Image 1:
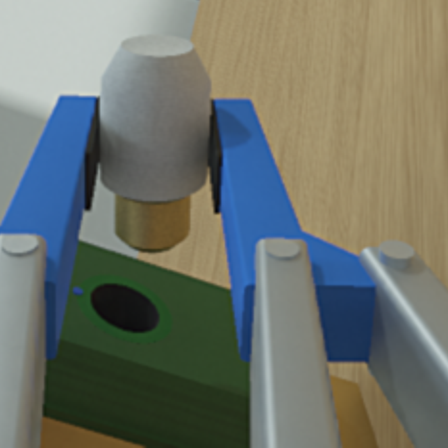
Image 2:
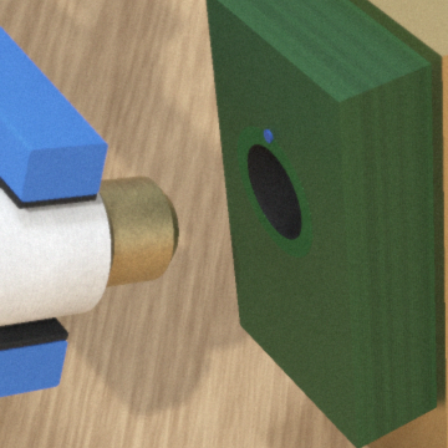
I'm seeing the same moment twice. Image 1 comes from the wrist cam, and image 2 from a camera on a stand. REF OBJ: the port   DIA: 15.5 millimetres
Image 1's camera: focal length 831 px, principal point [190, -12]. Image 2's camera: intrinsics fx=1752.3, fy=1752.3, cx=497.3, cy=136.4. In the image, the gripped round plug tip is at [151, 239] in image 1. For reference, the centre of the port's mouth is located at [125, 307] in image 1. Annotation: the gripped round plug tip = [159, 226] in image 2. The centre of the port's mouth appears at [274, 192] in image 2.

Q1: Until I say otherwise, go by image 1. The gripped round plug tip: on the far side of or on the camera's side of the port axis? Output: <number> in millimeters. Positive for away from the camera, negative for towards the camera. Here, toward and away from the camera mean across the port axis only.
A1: -2

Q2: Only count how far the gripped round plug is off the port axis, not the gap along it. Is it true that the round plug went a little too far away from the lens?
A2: No

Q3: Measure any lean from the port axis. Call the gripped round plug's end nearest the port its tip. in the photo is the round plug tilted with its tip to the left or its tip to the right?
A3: right

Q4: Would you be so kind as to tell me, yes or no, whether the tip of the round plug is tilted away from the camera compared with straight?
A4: Yes

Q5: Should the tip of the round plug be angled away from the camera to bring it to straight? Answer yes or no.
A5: no
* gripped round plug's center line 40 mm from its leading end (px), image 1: [157, 50]
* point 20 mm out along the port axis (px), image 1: [158, 226]
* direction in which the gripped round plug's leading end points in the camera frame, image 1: [-0.04, 0.97, 0.23]
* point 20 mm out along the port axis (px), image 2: [155, 243]
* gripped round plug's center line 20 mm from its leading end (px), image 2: [33, 242]
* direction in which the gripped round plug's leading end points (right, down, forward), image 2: [0.74, -0.08, 0.66]
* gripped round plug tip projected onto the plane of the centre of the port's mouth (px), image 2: [266, 180]
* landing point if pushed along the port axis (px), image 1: [121, 313]
